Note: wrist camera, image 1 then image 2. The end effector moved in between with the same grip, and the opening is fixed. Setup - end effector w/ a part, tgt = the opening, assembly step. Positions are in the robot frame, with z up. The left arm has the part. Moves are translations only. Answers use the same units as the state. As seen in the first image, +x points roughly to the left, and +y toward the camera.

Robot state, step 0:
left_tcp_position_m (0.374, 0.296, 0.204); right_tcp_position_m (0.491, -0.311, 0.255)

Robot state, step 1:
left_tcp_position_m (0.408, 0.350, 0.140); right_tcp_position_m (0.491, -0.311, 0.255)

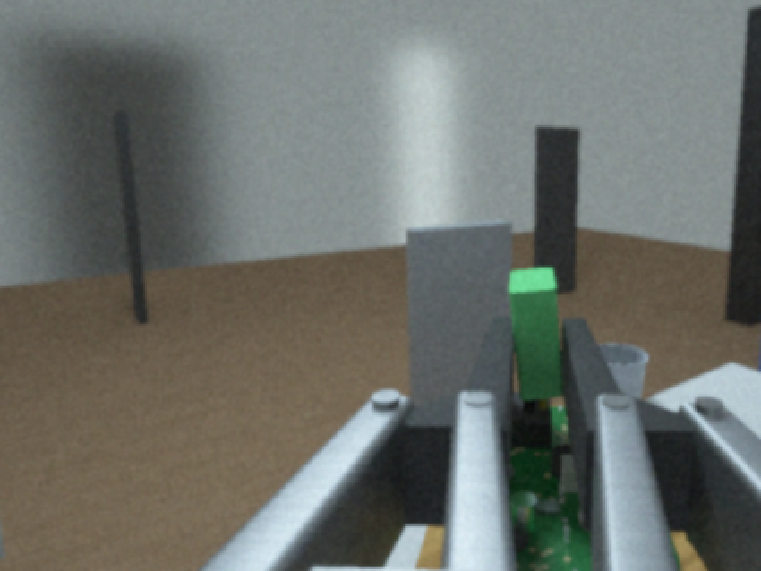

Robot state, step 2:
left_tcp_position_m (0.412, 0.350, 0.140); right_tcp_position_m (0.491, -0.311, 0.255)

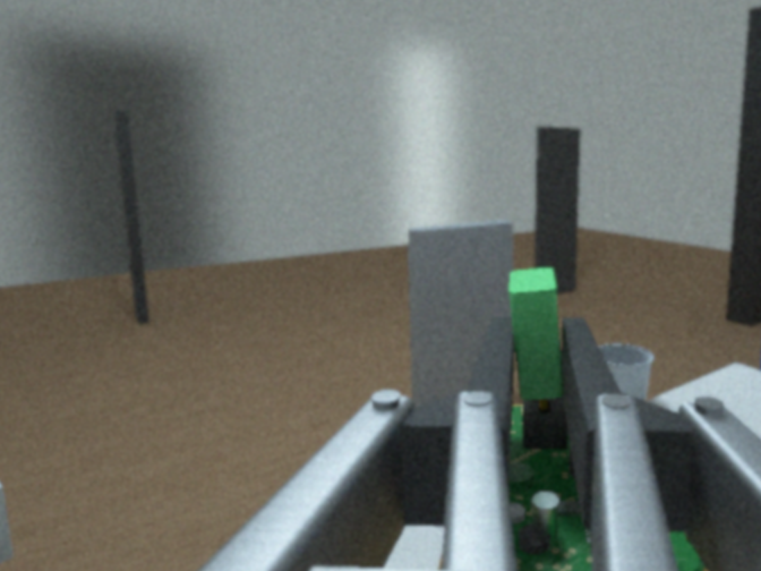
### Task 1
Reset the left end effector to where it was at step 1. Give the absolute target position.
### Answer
(0.408, 0.350, 0.140)
